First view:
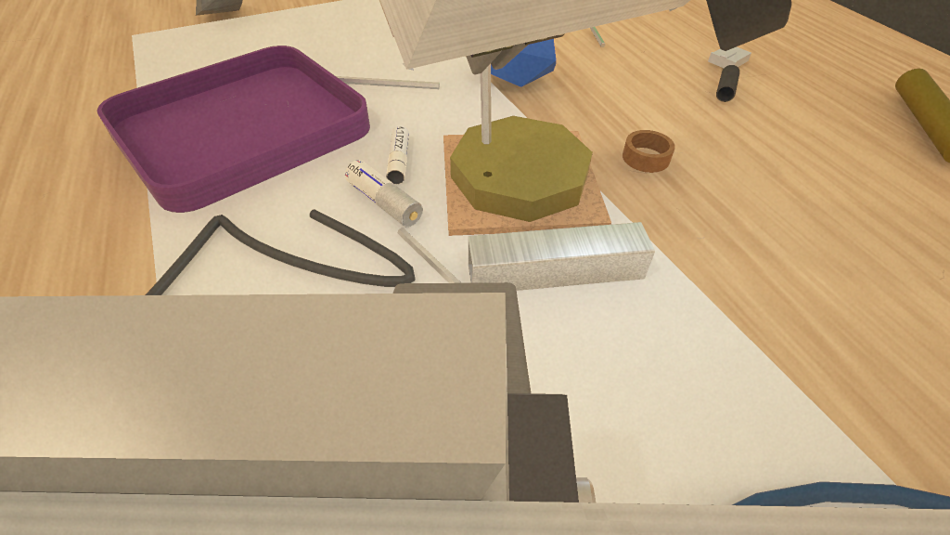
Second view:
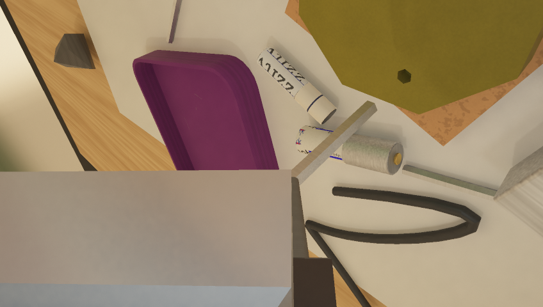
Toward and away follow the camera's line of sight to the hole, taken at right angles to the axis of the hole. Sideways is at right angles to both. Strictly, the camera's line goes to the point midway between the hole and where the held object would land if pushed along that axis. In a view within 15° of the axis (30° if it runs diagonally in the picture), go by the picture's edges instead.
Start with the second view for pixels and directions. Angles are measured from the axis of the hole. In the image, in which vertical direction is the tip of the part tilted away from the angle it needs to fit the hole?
Up
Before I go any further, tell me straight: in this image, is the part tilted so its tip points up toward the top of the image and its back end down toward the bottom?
Yes
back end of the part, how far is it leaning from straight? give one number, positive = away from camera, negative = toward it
+2°
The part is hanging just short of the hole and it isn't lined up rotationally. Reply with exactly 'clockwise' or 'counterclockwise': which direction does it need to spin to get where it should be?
clockwise
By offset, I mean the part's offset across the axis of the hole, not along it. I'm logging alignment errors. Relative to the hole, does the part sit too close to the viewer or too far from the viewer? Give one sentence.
It sits too far from the viewer.
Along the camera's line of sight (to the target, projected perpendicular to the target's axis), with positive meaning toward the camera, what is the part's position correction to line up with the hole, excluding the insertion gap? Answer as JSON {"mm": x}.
{"mm": 1.0}
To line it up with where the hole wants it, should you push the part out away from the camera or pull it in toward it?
Pull in
